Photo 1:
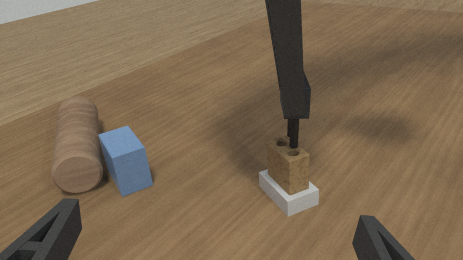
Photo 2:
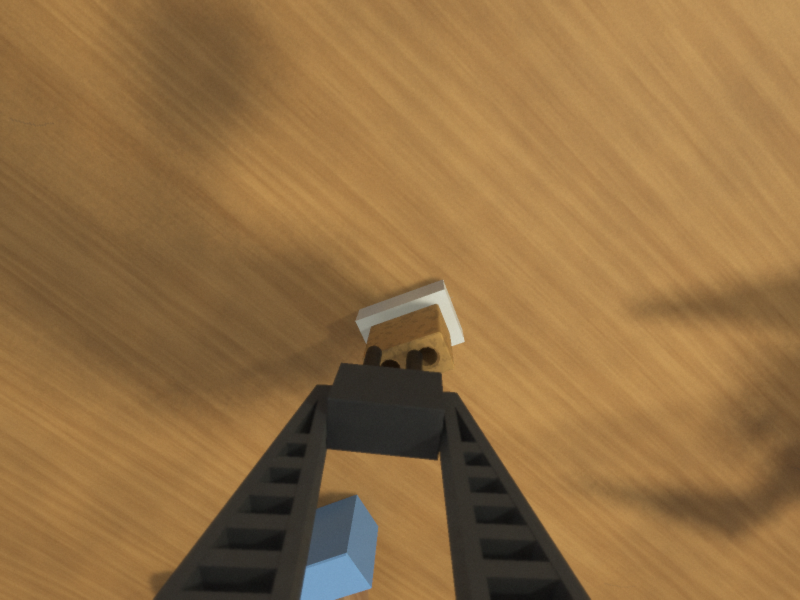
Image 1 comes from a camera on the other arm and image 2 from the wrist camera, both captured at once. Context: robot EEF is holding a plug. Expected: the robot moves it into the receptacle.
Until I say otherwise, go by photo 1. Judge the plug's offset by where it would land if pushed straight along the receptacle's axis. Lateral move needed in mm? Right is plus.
-3 mm
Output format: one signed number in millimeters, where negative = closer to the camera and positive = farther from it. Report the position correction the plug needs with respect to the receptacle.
-5
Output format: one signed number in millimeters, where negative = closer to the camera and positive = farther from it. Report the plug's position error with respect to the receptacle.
5
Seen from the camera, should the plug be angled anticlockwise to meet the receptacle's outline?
Yes
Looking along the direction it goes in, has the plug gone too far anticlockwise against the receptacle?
No
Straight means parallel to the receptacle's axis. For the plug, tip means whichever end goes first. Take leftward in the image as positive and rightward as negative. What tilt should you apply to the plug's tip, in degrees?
-2°
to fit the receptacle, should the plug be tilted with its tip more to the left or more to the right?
right
